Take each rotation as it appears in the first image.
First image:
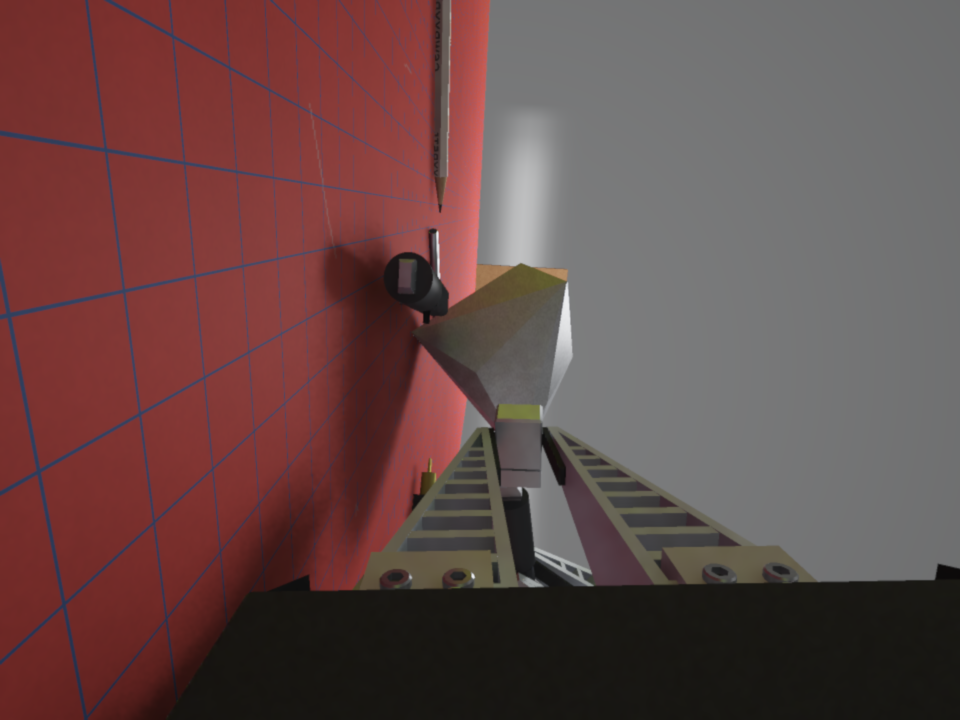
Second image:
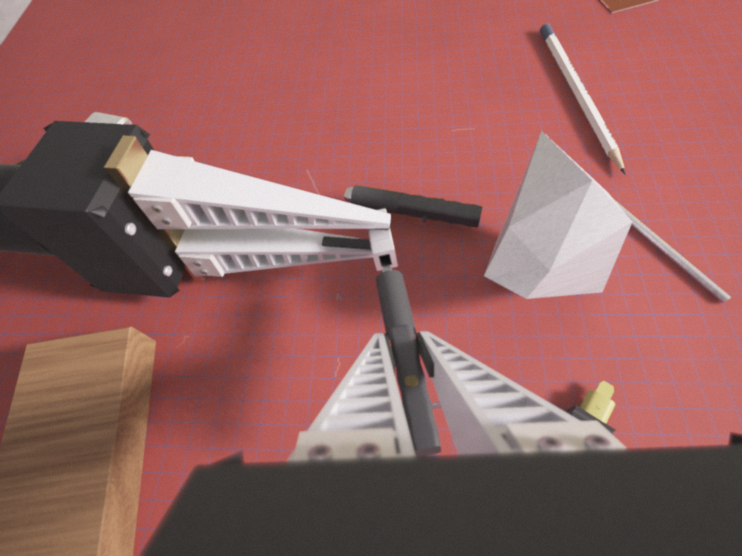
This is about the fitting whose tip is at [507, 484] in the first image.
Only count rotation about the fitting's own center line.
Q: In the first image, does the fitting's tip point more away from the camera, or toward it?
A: Toward
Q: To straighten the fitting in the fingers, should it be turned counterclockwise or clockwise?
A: Counterclockwise
